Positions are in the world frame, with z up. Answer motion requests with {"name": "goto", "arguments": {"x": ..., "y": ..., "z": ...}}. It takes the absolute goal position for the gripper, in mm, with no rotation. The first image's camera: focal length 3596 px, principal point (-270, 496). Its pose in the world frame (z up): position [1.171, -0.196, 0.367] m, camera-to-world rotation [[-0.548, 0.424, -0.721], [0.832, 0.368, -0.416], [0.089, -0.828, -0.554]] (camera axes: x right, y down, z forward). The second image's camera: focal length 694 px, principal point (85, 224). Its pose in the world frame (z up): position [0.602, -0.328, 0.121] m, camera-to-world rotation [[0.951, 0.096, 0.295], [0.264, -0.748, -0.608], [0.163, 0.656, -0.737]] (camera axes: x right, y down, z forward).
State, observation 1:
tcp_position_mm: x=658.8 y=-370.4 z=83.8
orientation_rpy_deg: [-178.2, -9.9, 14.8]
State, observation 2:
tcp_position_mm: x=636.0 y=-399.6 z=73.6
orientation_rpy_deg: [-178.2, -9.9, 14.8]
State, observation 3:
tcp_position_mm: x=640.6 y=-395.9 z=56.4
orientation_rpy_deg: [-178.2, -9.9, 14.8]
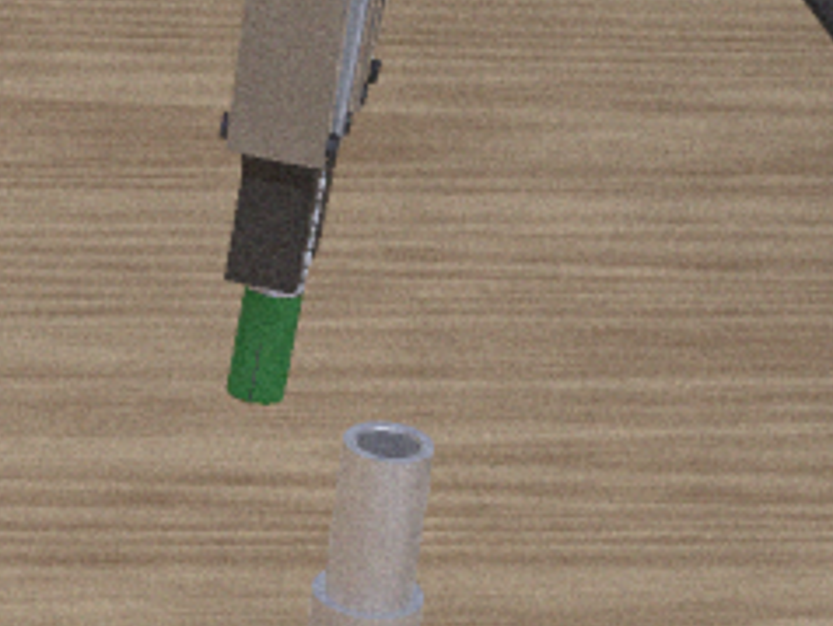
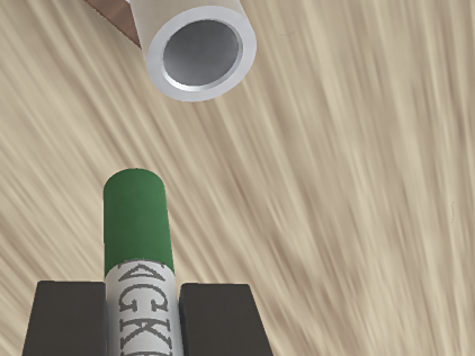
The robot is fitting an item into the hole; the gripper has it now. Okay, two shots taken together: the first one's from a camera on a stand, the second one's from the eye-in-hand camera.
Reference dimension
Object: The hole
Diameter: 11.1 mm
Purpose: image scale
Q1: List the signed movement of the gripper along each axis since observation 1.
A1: x=-18.2 y=-25.5 z=-27.4
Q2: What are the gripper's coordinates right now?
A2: x=640.6 y=-395.9 z=56.4
